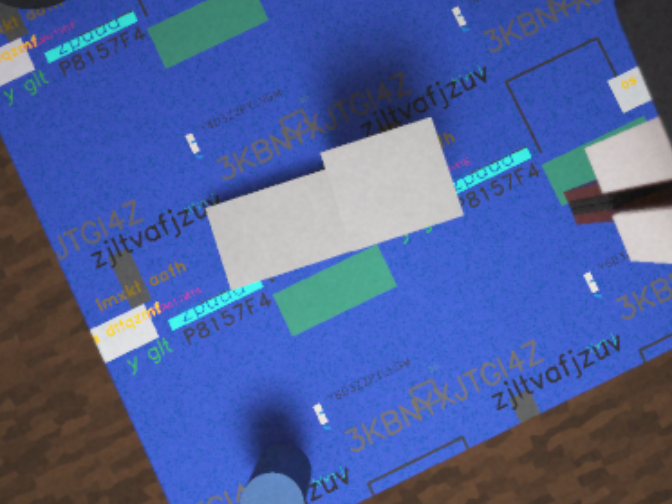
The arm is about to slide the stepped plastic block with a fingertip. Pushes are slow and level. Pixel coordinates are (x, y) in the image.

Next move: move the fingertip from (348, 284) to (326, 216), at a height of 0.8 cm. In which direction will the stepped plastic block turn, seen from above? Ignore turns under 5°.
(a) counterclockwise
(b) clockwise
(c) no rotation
b
